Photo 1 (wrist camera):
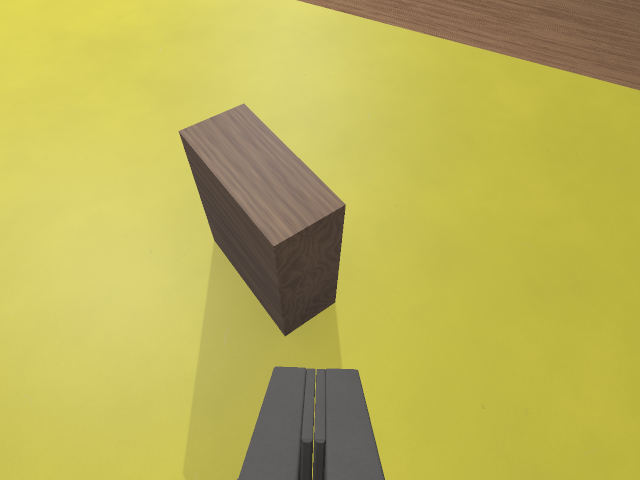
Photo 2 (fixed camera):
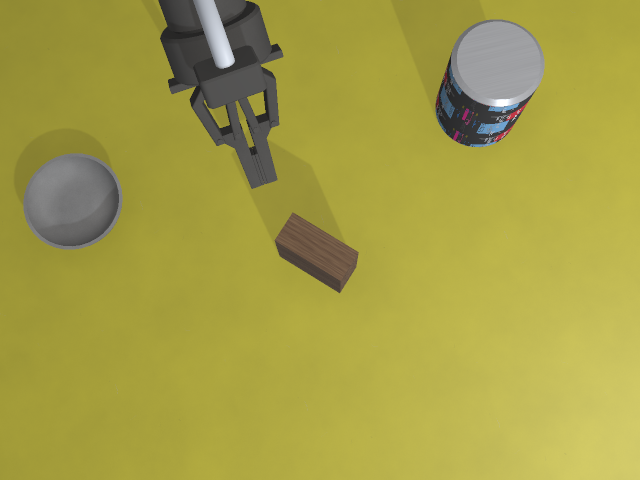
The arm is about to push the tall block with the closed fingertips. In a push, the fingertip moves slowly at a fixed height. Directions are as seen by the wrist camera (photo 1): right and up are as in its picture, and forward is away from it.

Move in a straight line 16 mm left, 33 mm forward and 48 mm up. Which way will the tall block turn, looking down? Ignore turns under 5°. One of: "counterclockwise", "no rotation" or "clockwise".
no rotation

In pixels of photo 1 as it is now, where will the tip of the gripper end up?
[270, 226]

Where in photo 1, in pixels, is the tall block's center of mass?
[265, 226]
